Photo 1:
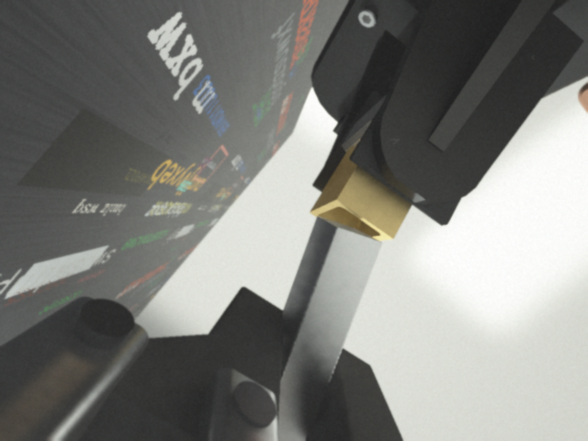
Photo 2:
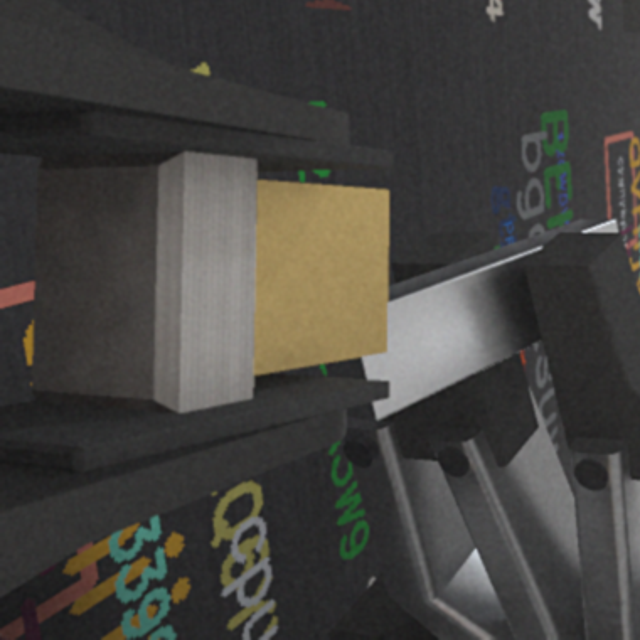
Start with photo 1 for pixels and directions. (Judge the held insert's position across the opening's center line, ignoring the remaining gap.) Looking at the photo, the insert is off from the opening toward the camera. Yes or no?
Yes
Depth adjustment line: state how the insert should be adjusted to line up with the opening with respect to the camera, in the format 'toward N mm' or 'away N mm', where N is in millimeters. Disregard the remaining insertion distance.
away 10.4 mm
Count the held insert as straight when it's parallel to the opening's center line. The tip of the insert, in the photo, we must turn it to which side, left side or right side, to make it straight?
right
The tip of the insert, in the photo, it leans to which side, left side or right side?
left
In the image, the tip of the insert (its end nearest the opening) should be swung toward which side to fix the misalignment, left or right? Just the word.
right
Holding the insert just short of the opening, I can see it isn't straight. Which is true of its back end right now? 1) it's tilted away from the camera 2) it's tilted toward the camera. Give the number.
1
